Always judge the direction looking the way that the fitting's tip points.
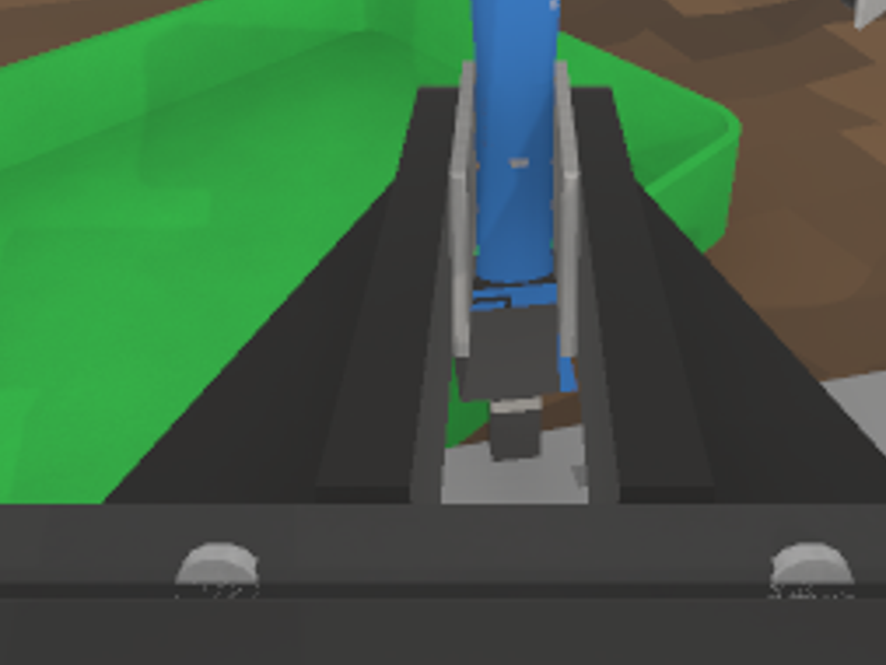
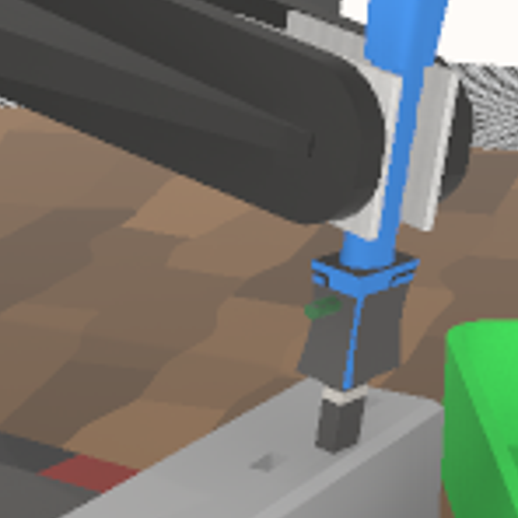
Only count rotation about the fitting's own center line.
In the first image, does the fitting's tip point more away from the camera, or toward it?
away

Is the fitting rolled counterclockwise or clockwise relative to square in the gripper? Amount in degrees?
counterclockwise, 9°

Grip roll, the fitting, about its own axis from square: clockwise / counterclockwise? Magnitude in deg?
counterclockwise, 9°
